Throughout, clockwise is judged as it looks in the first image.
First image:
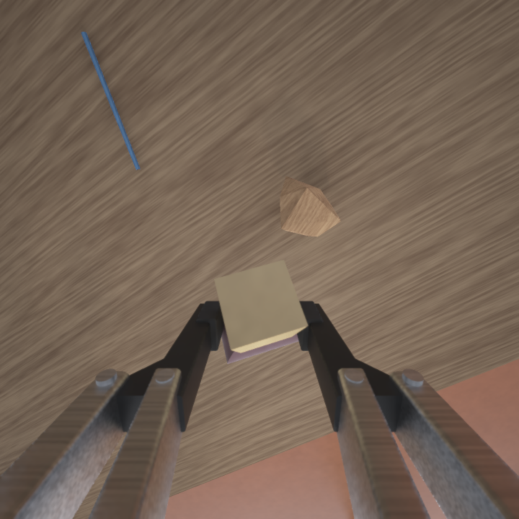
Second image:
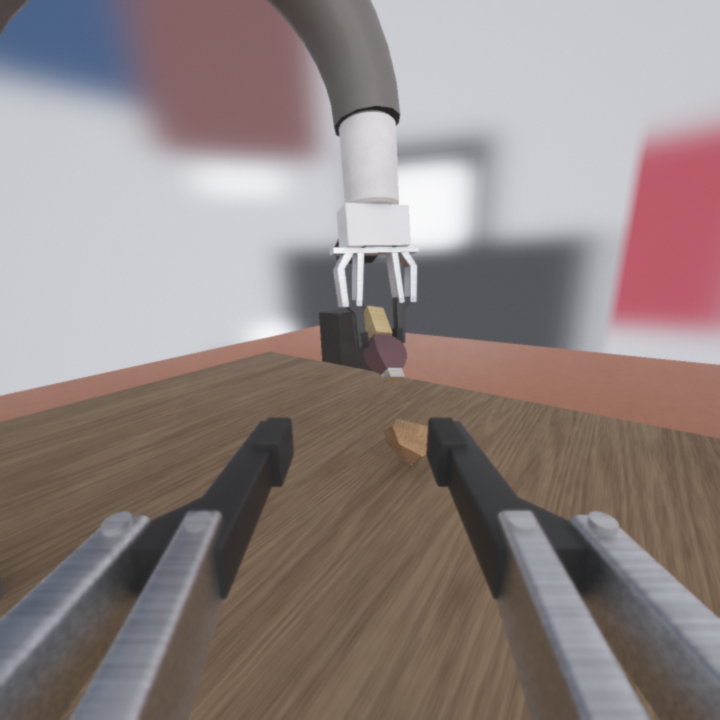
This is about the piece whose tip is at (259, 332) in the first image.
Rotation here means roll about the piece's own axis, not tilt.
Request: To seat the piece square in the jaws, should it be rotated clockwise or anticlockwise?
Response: clockwise
